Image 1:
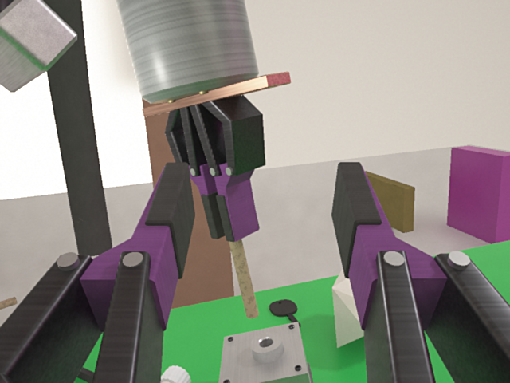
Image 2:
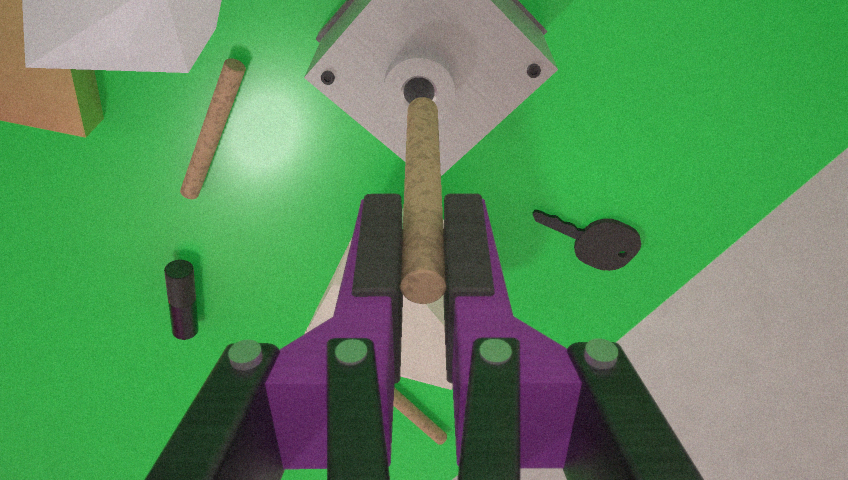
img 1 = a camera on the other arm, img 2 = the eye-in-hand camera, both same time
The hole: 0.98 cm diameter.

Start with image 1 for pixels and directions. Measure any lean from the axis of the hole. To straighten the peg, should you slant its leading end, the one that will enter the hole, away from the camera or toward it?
away
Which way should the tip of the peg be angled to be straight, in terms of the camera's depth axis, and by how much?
Away from the camera, 2°
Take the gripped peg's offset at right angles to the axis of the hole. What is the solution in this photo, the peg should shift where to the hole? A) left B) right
B
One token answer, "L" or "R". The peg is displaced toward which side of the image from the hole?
L
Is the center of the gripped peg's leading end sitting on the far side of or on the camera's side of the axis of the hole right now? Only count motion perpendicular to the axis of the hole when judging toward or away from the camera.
Camera's side
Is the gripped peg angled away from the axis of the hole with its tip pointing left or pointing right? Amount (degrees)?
Left, 1 degree
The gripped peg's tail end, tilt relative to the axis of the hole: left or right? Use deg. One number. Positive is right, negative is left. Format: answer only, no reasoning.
1
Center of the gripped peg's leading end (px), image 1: x=252, y=315
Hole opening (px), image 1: x=265, y=341
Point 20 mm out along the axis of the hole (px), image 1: x=259, y=316
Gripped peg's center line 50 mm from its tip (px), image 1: x=236, y=246
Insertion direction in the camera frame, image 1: [0.21, 0.95, 0.25]
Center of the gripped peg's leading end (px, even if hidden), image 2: x=422, y=110
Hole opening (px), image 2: x=419, y=93
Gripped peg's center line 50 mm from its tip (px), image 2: x=422, y=211
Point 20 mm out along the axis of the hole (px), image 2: x=417, y=120
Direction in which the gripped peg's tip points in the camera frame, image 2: [0.00, -0.60, 0.80]
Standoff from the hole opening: 23.0 mm
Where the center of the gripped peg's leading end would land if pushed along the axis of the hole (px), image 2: x=423, y=80
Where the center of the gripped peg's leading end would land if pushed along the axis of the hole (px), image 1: x=260, y=344
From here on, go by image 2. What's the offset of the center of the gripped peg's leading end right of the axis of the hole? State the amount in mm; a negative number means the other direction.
1.3
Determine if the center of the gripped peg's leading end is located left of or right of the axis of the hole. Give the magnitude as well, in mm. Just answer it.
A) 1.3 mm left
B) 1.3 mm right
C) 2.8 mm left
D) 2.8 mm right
B
